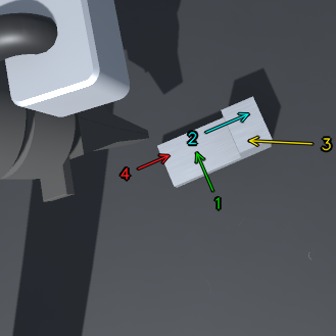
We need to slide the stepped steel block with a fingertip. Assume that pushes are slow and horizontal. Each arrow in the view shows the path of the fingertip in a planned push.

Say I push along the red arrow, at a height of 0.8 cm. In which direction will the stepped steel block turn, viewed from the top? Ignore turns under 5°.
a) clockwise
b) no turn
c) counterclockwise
b
